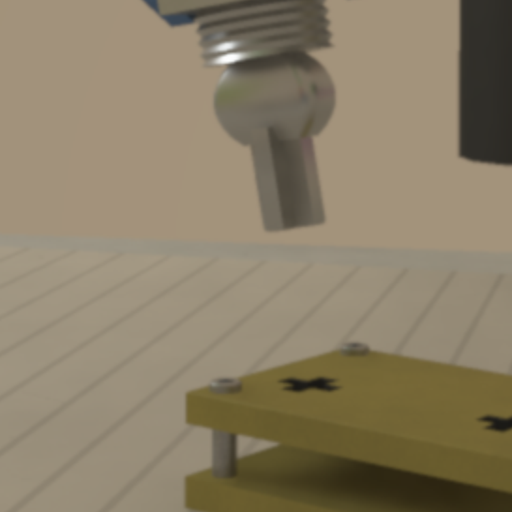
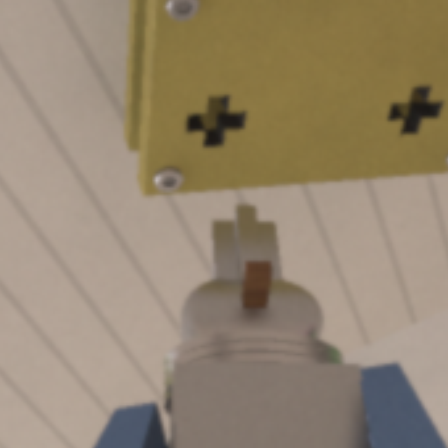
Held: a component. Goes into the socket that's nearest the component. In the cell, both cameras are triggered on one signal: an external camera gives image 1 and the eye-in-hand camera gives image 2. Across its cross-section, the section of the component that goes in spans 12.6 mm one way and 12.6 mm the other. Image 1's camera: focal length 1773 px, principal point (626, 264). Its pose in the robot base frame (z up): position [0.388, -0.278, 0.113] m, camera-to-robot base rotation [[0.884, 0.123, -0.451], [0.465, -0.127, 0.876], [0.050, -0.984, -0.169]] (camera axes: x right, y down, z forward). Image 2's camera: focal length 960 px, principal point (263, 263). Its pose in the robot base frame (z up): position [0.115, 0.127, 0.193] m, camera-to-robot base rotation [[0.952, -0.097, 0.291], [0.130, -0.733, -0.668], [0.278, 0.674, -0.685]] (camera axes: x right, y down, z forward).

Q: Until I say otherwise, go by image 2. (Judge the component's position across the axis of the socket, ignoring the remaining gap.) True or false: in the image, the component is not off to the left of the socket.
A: False
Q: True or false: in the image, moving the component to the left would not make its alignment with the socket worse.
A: False
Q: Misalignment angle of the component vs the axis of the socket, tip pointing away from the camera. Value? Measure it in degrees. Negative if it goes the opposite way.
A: 3
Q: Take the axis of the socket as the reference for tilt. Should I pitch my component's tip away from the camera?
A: No.
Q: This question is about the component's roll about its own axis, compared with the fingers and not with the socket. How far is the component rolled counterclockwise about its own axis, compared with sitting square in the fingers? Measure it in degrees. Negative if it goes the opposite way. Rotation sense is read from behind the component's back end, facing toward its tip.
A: -15
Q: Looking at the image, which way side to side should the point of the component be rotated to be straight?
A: Left
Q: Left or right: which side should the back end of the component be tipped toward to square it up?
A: Right
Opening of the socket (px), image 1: (309, 384)
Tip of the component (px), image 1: (295, 227)
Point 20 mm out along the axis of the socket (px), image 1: (311, 288)
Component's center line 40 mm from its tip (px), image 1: (263, 29)
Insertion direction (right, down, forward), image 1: [-0.05, 0.98, 0.17]
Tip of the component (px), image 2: (242, 227)
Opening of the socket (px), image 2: (216, 121)
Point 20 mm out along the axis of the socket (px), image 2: (240, 177)
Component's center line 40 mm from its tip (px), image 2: (257, 387)
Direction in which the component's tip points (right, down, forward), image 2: [-0.08, -0.70, 0.71]
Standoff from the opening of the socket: 32.6 mm
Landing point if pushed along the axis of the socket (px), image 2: (204, 132)
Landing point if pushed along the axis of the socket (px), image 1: (292, 384)
